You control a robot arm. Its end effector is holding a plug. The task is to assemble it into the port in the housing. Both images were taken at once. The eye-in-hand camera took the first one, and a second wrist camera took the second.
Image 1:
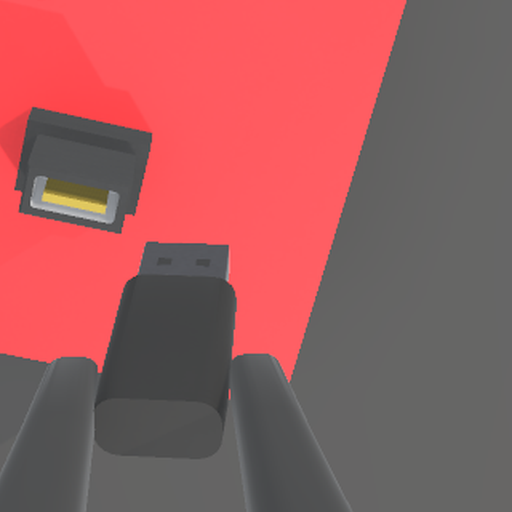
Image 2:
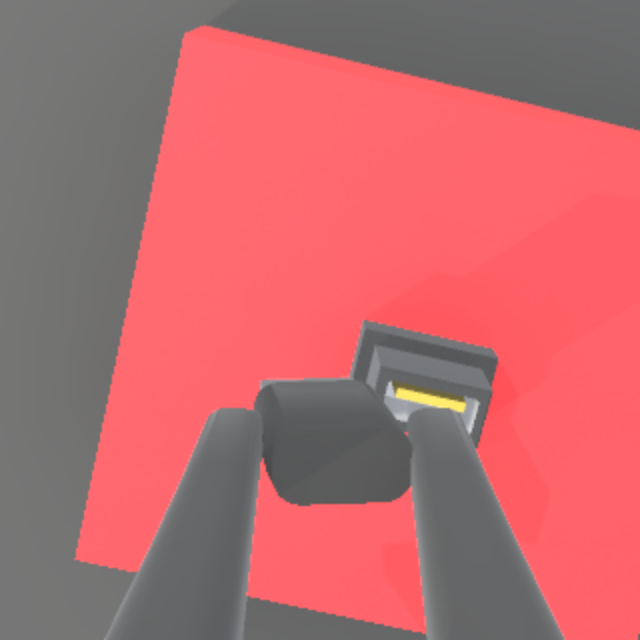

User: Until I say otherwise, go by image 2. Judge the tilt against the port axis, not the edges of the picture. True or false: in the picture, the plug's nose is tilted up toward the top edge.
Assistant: False

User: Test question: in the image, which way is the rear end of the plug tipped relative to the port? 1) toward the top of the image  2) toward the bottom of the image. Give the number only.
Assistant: 1

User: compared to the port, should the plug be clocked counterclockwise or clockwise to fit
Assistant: clockwise

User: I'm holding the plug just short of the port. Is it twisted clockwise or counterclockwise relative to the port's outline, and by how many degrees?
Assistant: Counterclockwise, 13 degrees.

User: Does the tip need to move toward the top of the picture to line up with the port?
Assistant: no

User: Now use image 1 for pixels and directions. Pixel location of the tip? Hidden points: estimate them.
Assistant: [187, 255]

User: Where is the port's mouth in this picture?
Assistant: [74, 199]

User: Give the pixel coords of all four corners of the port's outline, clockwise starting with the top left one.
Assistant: [35, 175], [120, 193], [113, 224], [29, 206]

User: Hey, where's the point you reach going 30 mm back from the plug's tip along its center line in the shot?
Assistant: [165, 378]

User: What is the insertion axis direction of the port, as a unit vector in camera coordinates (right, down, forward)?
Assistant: [0.00, -0.38, 0.93]

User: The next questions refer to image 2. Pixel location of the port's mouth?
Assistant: [429, 408]

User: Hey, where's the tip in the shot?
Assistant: [306, 395]

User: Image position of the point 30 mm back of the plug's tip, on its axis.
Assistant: [332, 446]

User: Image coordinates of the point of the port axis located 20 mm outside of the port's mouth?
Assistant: [444, 451]

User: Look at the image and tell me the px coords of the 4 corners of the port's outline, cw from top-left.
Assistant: [389, 379], [479, 400], [470, 436], [379, 416]

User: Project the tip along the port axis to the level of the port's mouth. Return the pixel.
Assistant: [305, 376]

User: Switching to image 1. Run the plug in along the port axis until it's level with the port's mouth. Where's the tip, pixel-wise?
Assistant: [187, 227]

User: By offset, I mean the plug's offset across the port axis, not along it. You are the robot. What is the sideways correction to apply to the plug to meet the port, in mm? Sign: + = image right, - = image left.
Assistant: -17.2 mm

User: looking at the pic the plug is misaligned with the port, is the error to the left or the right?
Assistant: to the right
